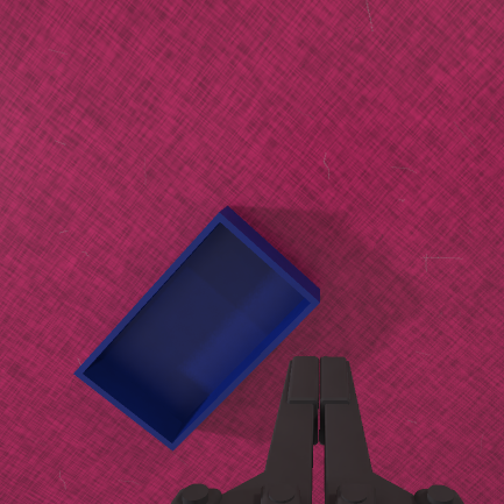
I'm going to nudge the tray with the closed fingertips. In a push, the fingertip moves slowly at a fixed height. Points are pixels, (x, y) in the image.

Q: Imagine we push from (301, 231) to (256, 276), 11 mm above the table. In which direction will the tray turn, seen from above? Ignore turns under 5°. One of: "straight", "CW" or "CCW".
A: straight
